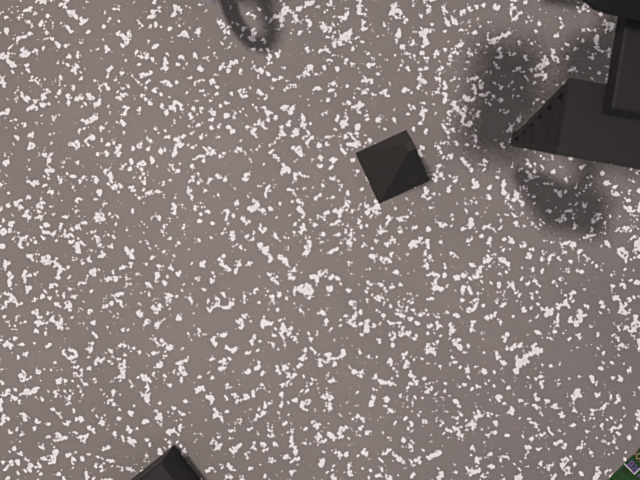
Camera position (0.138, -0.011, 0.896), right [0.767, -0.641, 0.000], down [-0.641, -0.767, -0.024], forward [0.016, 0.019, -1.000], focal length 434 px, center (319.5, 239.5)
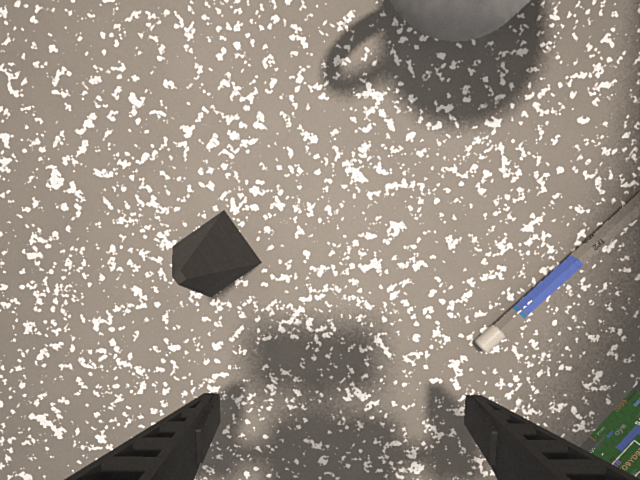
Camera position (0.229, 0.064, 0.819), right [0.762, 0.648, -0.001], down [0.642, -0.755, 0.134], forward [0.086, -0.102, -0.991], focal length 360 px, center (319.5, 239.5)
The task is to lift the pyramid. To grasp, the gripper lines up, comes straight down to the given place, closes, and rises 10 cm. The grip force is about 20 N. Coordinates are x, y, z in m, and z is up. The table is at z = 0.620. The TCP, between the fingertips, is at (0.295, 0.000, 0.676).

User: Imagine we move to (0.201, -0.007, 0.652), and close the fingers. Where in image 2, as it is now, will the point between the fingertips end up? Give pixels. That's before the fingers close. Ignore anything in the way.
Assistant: (179, 269)

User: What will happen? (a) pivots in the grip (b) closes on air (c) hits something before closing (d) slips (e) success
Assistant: e
